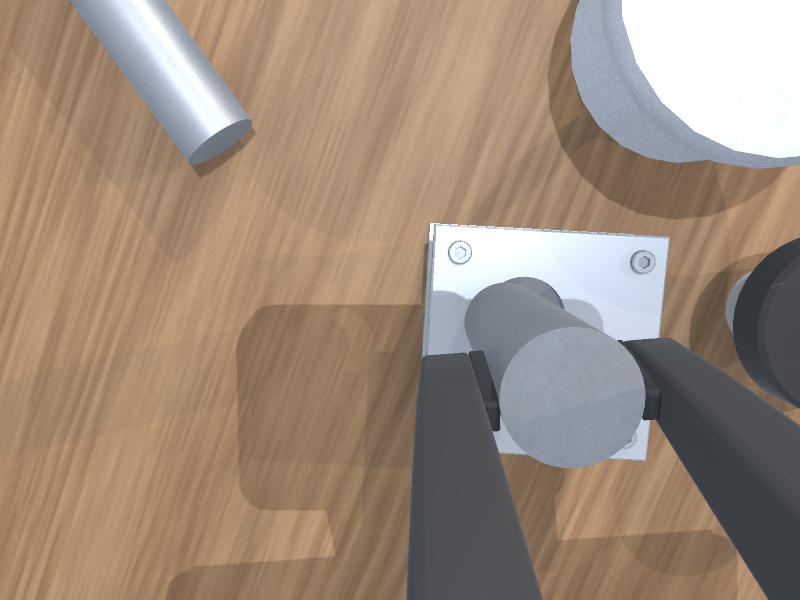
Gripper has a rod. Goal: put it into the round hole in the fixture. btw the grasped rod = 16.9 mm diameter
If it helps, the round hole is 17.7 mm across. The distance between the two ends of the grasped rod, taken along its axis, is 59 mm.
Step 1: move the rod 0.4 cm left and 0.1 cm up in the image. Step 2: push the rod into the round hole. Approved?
Not yet. That move goes the wrong way. Move the rod 0.4 cm right and 0.1 cm up in the image. Then guide it straight in.
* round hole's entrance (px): x=523, y=318
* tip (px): x=505, y=322
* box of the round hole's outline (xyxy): [481, 276, 565, 359]
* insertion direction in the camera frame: [0.00, -0.13, 0.99]
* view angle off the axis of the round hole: 14°
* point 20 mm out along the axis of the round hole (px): x=545, y=336
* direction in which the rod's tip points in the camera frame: [0.03, -0.11, 0.99]

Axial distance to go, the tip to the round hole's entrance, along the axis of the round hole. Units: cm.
Unclear from nearly end-on: about 0 to 1.2 cm. A side view would help.
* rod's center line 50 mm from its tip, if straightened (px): x=567, y=384
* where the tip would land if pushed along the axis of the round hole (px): x=504, y=322
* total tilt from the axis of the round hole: 2°
